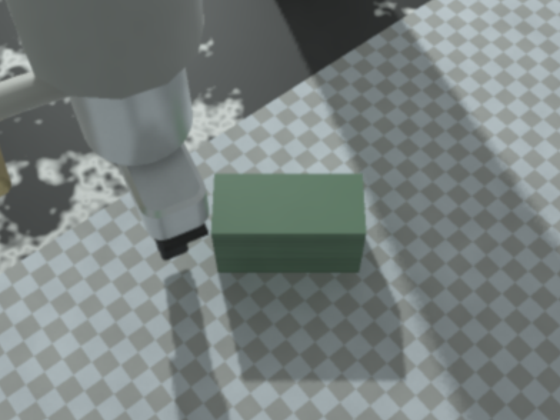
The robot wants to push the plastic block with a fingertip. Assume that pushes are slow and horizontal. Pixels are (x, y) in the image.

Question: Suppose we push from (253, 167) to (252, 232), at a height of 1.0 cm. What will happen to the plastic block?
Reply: It slides, and turns counterclockwise by about 30° (seen from above).

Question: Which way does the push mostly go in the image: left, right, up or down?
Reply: down
